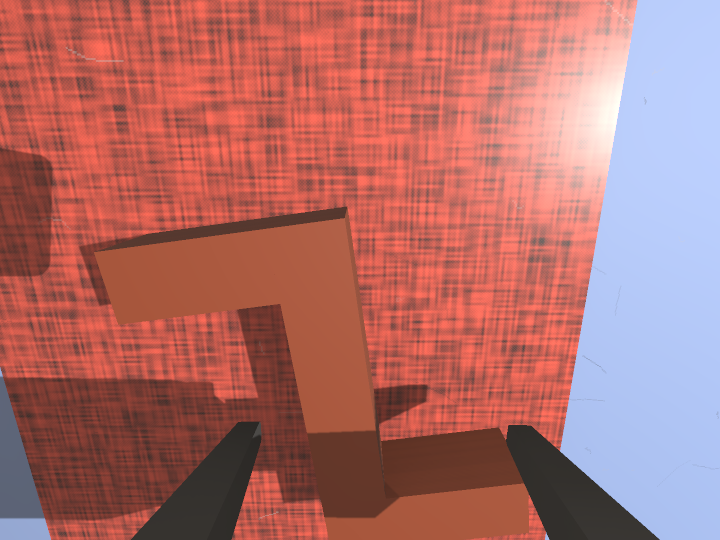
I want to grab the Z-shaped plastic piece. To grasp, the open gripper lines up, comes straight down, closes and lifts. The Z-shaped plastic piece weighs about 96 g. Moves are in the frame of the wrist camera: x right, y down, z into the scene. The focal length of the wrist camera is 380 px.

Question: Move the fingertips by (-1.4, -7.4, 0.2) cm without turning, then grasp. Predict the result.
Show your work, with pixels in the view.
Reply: Open fingertips: (214, 172) and (456, 176)
Their height above the table: 0.7 cm
Way in: clear.
Between the pads: nothing. They close 0.7 cm to the side of it.
Answer: The fingers miss it, and close on air.

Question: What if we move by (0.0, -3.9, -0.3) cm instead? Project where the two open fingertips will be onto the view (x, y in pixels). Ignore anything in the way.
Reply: (258, 295) and (510, 299)
